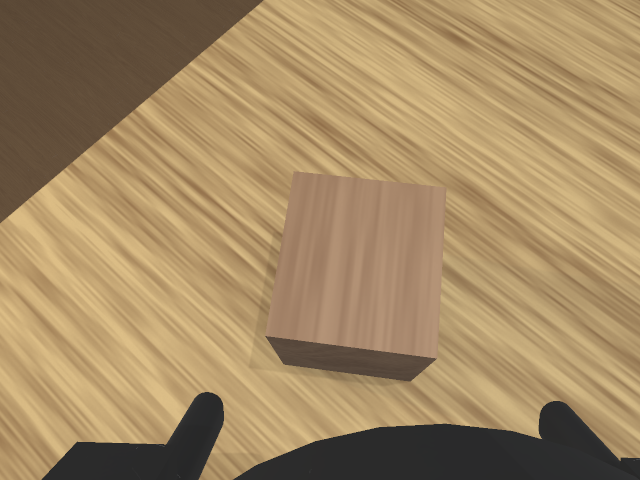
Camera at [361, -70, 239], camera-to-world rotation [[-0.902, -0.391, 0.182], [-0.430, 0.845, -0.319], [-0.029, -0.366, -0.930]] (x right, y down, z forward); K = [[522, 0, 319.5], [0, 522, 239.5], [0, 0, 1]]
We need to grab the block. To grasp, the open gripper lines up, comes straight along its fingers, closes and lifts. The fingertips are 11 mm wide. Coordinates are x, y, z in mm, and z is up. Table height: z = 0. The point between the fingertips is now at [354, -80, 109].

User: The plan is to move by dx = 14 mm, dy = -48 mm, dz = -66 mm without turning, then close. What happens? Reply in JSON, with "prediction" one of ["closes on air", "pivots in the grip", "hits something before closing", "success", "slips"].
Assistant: {"prediction": "hits something before closing"}
